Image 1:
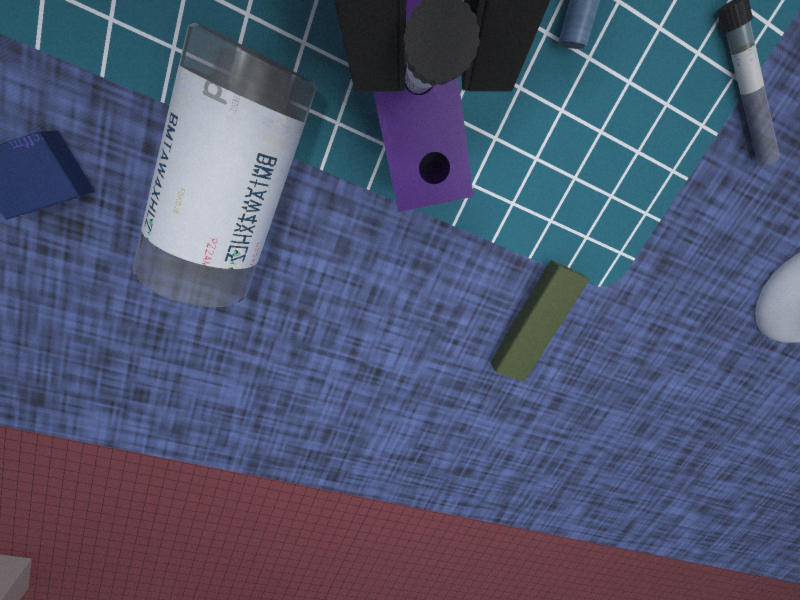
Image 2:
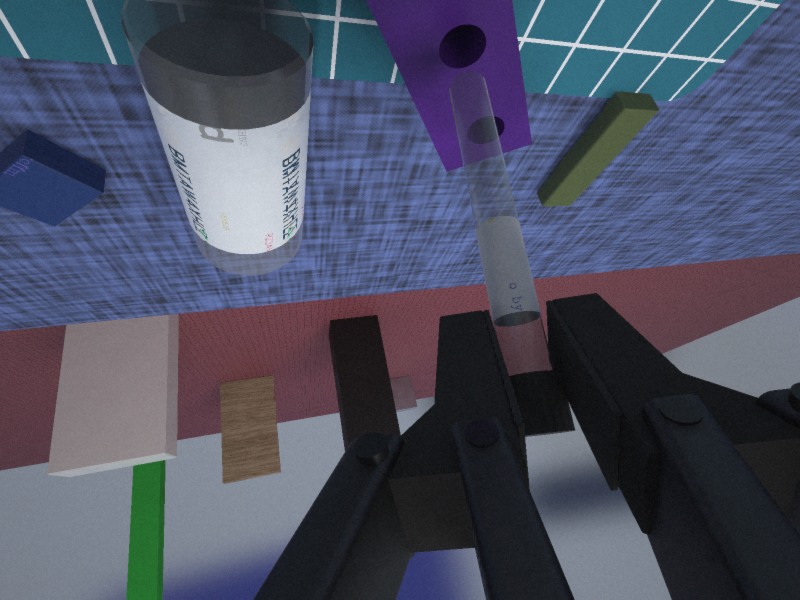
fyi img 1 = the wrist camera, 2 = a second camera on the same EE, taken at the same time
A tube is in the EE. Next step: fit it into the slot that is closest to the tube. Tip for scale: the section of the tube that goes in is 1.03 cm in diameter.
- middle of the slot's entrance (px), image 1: [419, 76]
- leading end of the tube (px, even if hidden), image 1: [418, 78]
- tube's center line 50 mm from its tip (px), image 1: [426, 65]
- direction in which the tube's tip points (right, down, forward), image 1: [0.00, -0.42, 0.91]
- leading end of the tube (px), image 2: [466, 85]
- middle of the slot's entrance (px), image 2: [462, 47]
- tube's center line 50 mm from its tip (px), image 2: [499, 238]
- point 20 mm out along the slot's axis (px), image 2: [473, 99]
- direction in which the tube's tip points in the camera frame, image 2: [-0.10, -0.93, 0.36]
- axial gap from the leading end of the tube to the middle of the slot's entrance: 13.0 mm
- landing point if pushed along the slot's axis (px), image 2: [460, 52]
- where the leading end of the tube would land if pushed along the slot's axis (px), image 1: [417, 80]
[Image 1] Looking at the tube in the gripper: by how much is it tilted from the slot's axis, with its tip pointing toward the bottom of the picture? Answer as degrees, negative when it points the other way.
0.3
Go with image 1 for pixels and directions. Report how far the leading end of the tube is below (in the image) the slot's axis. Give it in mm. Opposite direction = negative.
1.5
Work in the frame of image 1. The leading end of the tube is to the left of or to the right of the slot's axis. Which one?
left
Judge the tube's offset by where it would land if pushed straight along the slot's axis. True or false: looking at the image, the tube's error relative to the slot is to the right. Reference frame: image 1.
False
